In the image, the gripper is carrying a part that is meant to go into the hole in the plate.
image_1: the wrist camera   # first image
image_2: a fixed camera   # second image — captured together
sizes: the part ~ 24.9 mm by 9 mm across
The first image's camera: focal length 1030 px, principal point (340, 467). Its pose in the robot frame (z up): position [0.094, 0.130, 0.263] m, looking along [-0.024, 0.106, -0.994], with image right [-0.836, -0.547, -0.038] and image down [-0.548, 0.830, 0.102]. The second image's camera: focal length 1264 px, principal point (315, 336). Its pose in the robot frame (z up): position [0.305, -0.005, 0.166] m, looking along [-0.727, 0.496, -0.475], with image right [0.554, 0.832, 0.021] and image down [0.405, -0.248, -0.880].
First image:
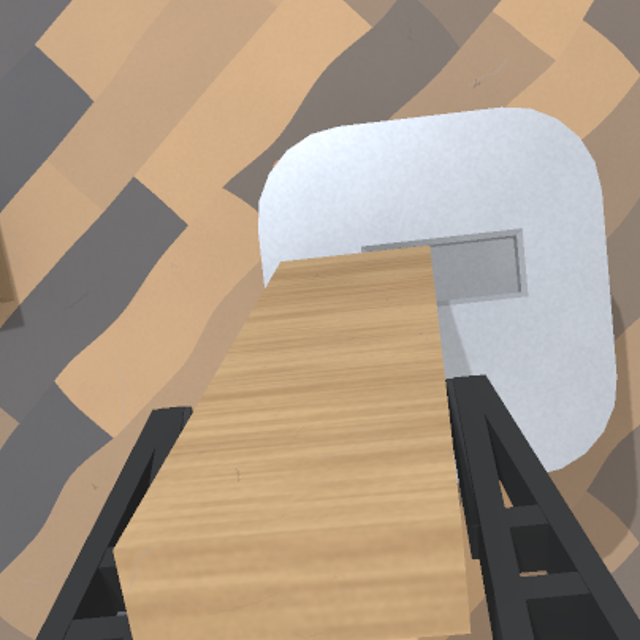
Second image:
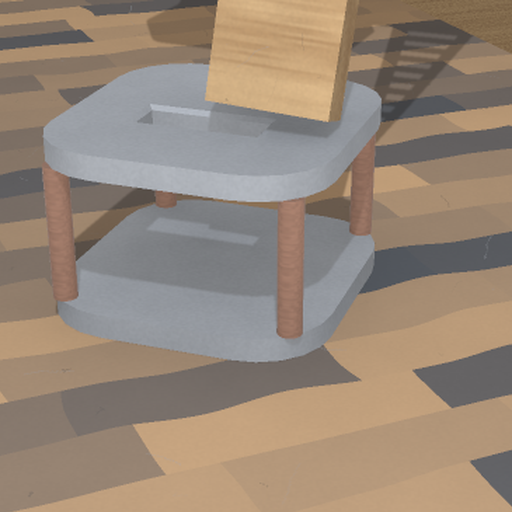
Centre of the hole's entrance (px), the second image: (201, 120)
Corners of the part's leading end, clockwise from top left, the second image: (204, 100), (220, 99), (340, 120), (328, 121)
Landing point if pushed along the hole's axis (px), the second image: (272, 128)
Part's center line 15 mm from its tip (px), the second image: (284, 31)
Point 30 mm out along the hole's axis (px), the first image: (457, 253)
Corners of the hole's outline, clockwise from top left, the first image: (367, 251), (517, 234), (522, 291), (372, 308)
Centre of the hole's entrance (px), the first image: (444, 271)
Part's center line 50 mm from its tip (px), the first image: (339, 366)
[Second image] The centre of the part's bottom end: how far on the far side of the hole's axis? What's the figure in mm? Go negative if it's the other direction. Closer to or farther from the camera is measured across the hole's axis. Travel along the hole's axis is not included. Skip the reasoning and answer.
-5.0
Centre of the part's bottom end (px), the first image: (357, 280)
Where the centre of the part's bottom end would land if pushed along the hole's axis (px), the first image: (358, 282)
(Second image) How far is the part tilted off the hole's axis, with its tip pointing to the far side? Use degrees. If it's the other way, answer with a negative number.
-14
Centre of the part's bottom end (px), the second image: (272, 110)
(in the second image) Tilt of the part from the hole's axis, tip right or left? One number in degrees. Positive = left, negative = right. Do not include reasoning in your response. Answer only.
8
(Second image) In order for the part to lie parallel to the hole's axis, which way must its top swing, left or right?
Left
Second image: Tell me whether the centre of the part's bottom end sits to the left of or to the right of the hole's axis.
Right
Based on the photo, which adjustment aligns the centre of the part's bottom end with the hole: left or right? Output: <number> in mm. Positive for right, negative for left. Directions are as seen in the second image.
-13.9
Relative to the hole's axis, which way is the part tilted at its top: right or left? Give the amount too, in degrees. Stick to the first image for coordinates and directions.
Left, 1°
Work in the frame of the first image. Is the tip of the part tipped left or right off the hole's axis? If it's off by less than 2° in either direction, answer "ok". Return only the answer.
ok
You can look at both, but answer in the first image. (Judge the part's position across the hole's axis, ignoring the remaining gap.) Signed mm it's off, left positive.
14.7 mm
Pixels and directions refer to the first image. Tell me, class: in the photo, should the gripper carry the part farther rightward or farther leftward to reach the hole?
It should carry it farther rightward.
